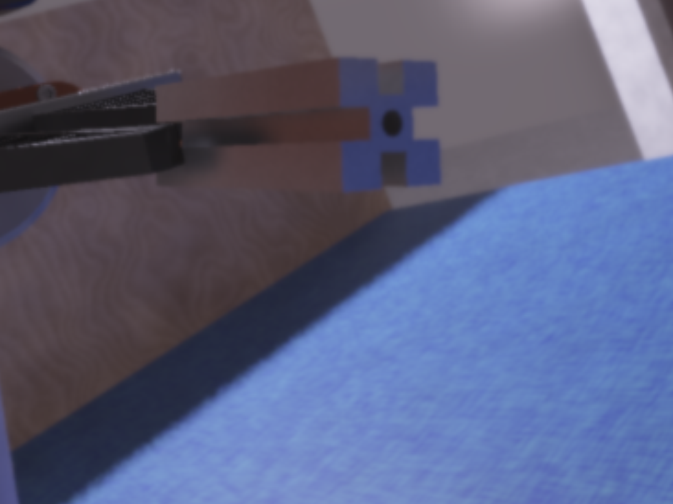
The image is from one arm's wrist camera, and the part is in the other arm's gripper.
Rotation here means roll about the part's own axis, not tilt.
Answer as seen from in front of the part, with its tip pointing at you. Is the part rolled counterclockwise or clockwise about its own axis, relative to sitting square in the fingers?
clockwise
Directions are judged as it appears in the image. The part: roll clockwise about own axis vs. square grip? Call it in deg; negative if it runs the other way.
13
